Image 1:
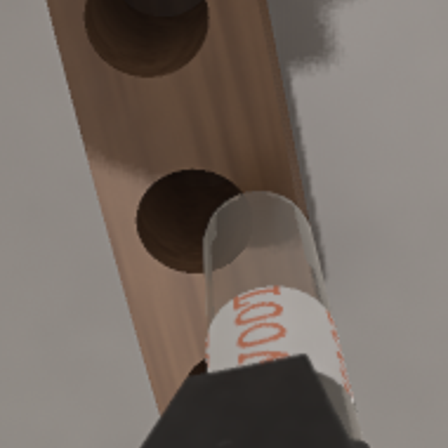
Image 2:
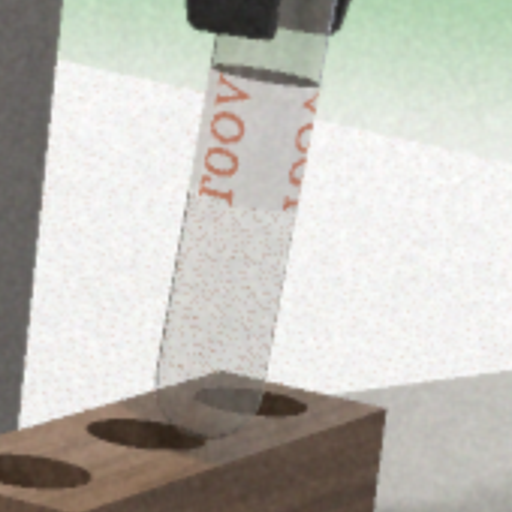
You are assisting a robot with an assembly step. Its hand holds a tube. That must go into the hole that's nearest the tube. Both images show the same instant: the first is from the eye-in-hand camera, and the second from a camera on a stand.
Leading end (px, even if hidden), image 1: x=255, y=223
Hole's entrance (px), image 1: x=194, y=222
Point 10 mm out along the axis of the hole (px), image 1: x=191, y=248
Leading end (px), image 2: x=199, y=436
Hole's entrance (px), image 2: x=145, y=434
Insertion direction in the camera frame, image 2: [-0.09, 0.97, 0.21]
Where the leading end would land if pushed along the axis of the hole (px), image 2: x=198, y=449
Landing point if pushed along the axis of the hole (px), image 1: x=255, y=217
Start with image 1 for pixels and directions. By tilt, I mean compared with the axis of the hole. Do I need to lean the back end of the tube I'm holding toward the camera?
No.
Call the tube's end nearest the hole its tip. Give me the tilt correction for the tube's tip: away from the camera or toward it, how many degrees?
Toward the camera, 3°
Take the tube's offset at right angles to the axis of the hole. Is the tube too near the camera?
Yes
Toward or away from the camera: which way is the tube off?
Toward the camera
